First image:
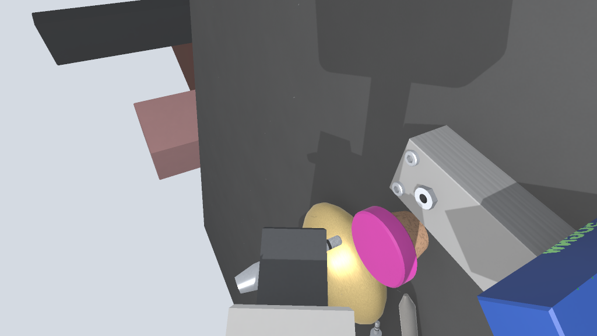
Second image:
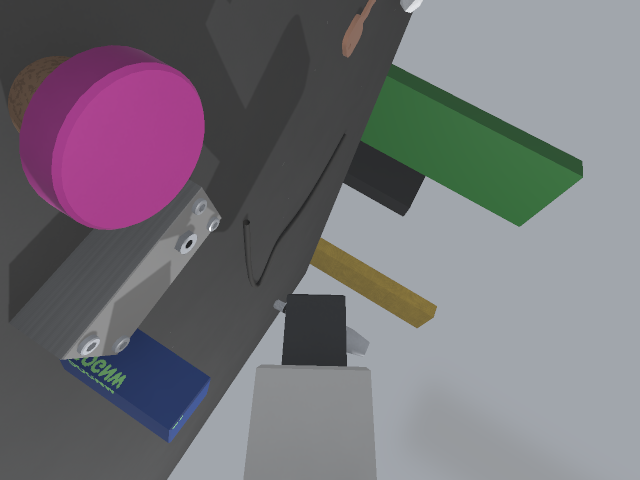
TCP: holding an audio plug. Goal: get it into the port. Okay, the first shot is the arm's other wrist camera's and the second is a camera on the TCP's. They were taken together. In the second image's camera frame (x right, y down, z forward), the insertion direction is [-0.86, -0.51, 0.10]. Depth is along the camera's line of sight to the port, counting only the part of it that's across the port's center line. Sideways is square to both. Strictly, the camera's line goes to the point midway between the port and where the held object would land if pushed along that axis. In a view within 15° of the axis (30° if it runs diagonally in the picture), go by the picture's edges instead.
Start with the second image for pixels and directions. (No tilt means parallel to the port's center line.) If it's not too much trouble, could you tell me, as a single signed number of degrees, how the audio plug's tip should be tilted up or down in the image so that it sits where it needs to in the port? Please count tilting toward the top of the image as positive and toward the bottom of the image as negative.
+5°
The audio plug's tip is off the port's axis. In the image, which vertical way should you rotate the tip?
Up
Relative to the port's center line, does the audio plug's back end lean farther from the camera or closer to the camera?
Closer
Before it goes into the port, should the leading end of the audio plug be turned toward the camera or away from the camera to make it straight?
toward
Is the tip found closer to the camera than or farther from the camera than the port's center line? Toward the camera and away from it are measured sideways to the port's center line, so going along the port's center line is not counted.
Farther
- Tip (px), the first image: [340, 239]
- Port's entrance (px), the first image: [423, 198]
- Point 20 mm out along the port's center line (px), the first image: [383, 216]
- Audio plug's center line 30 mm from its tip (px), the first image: [258, 275]
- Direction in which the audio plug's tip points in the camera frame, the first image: [0.91, -0.35, 0.21]
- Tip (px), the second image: [275, 303]
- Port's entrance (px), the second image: [188, 244]
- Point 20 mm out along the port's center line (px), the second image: [231, 270]
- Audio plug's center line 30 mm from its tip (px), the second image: [347, 340]
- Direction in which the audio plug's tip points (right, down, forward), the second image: [-0.89, -0.39, 0.22]
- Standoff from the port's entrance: 40.6 mm
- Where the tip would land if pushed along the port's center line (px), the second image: [187, 248]
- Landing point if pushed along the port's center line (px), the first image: [427, 199]
